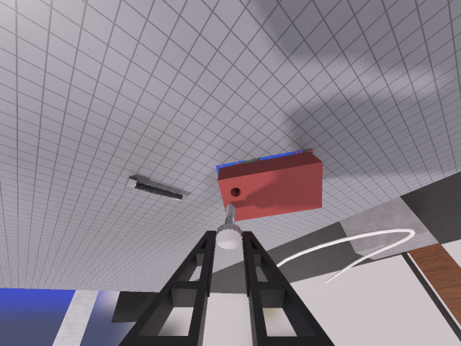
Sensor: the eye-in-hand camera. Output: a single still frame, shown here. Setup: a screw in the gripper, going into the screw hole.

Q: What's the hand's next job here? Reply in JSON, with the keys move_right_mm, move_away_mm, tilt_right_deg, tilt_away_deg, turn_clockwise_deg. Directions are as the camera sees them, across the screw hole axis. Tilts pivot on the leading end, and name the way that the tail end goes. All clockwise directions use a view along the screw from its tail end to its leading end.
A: {"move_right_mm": 3.7, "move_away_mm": -10.6, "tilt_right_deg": 1, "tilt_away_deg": 1, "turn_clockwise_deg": 0}

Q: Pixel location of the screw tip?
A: (230, 207)

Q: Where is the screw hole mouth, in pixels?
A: (235, 192)

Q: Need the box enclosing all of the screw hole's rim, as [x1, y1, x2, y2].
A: [230, 187, 241, 196]

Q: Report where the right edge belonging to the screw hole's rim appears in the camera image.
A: (241, 192)

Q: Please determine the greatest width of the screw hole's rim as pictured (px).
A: 11

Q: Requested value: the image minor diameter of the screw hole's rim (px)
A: 9

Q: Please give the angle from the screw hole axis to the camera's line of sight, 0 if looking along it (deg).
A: 32

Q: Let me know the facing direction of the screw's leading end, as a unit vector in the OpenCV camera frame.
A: [0.02, -0.41, 0.91]

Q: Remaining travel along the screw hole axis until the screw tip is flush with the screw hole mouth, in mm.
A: 2.3 mm

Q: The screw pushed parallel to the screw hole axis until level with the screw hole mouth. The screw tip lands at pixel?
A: (230, 205)

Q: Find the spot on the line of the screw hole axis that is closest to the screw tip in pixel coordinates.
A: (235, 194)

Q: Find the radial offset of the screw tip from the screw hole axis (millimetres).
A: 11.3
